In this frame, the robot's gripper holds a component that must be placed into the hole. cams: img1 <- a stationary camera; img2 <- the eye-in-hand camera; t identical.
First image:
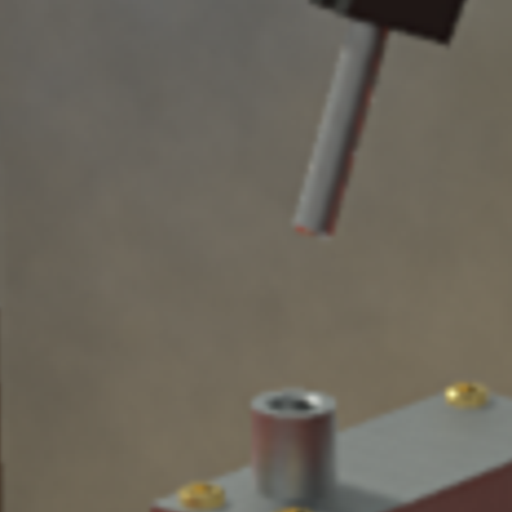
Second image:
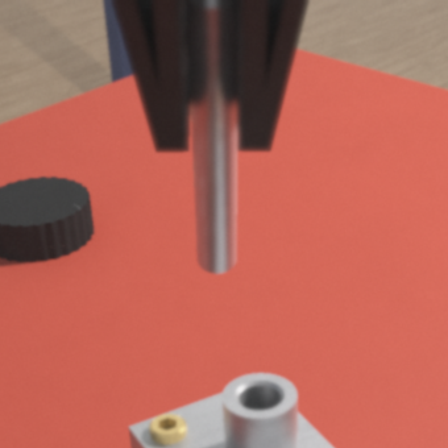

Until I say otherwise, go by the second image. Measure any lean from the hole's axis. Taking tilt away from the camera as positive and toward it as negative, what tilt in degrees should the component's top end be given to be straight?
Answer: +19°
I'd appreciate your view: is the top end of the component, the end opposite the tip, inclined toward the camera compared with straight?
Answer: Yes
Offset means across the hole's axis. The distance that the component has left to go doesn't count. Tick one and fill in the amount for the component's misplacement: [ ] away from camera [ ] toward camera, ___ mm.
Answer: Toward camera, 1.2 mm
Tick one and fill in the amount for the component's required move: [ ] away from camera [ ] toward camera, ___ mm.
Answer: Away from camera, 1.2 mm
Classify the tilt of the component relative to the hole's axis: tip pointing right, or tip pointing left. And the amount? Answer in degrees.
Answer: left, 2°
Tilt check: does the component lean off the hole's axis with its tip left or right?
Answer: left
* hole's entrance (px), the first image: (293, 403)
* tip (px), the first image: (312, 234)
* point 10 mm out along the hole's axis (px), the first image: (292, 337)
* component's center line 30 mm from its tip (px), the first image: (367, 36)
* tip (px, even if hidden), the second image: (216, 261)
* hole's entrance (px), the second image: (259, 395)
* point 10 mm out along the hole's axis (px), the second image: (257, 346)
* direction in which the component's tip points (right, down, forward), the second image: [0.03, 0.62, 0.79]
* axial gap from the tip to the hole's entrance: 27.0 mm
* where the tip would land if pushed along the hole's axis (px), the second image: (225, 401)
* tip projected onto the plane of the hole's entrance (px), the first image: (316, 413)
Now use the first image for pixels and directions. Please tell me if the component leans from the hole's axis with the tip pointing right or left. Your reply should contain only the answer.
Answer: left
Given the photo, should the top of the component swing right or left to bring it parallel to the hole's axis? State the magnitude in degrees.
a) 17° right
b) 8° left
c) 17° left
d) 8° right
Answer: c
